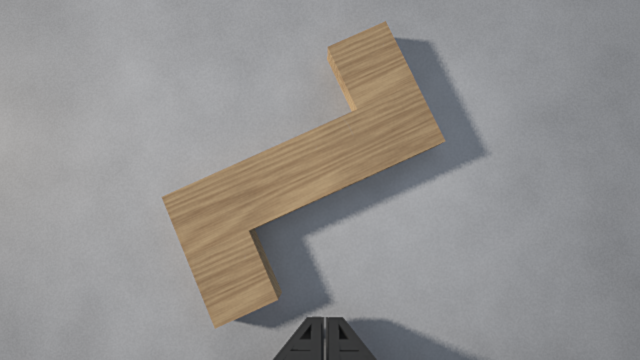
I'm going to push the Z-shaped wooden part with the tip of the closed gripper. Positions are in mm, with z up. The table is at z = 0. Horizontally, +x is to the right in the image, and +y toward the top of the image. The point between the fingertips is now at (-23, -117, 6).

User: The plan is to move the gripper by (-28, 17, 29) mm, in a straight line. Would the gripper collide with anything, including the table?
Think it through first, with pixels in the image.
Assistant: Path of the gripper's tip: (325, 324) to (223, 295)
Height above the table: 6 mm to 35 mm
Nothing is in the way.
Answer: No.
